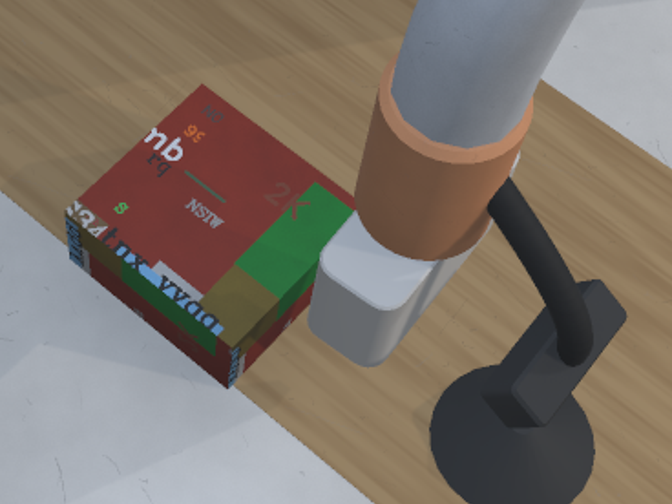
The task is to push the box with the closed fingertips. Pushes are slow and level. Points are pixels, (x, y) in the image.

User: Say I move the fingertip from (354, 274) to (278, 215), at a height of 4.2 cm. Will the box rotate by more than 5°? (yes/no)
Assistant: yes
